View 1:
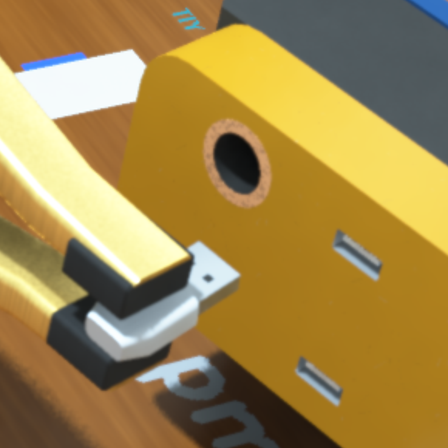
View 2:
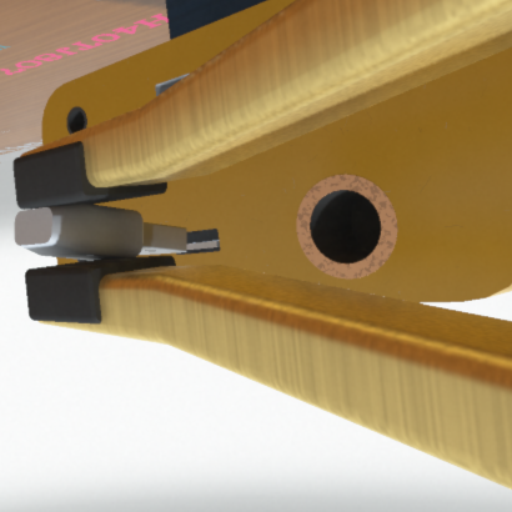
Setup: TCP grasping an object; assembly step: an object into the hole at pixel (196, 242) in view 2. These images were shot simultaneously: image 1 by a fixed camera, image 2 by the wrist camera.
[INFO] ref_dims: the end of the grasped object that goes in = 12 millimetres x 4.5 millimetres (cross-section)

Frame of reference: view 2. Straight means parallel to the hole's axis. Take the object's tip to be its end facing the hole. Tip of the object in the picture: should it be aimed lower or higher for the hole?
higher
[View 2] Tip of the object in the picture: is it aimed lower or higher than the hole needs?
lower
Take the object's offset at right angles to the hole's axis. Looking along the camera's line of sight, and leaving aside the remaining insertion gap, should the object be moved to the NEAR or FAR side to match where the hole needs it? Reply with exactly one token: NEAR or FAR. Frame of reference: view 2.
FAR
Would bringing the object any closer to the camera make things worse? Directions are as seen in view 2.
Yes
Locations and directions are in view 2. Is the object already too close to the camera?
Yes
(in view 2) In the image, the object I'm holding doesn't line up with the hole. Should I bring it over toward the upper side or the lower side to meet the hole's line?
lower
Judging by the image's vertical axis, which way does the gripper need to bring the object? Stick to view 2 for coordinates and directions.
Down
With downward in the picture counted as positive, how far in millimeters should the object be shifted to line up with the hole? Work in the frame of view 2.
+0.9 mm
